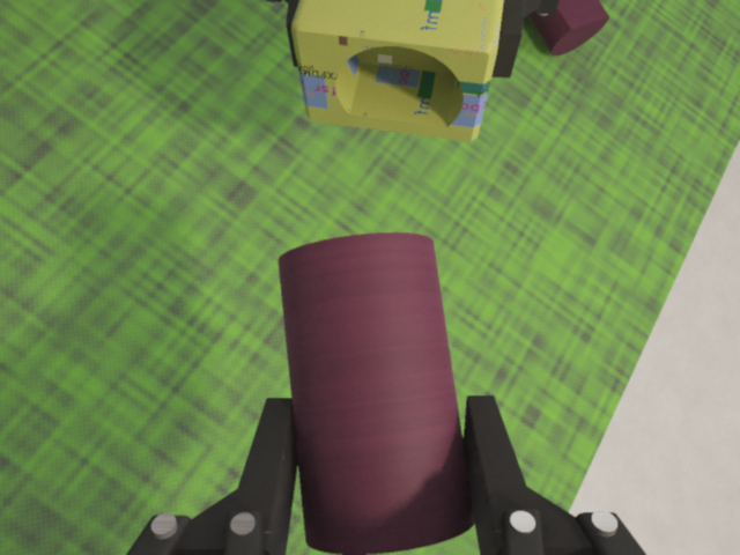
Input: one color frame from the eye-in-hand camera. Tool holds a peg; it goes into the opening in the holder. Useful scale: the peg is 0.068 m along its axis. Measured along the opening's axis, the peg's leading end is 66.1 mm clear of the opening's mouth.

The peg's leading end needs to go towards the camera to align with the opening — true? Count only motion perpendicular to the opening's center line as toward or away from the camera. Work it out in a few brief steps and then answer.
Tip at (356, 253), opening at (398, 96)
Gap along the axis ≈ 66.1 mm
Pushed straight in, it lands at (397, 64)
Its miss has a component of 30.1 px towards the camera
Scale that way ≈ 2.23 px/mm
Offset = 30.1 / 2.23 = 13.5 mm
=> No

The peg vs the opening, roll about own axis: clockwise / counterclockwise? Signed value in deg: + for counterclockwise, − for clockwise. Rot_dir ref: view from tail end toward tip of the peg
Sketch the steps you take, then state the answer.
Across its tip, its midline runs from (279, 262) to (433, 243)
Matched to the opening, that would run from (279, 262) to (433, 243)
So it's rolled about 0°
=> 0

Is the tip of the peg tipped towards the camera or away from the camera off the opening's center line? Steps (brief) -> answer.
If it were straight, the peg would be seen about 64° from end-on
It's seen about 78° from end-on
Its tail end leans 78 - 64 = 14° away from the camera, so its tip points towards the camera
=> Towards

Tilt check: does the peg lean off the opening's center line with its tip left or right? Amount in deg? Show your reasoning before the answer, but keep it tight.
Tip at (356, 253)
50 mm back along its center line: (380, 449)
If it were straight, that would be at (314, 446)
The difference has a component of 67.5 px right
At about 4.21 px/mm, that's 67.5 / 4.21 = 16.0 mm
Its tail end leans asin(16.0 / 50) = 19° that way, so its tip points left
=> Left, 19 deg

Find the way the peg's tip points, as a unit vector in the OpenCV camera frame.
[-0.12, -0.98, 0.18]

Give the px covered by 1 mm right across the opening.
3.0

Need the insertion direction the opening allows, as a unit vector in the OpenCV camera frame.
[0.19, -0.89, 0.42]

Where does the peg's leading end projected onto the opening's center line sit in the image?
(361, 275)
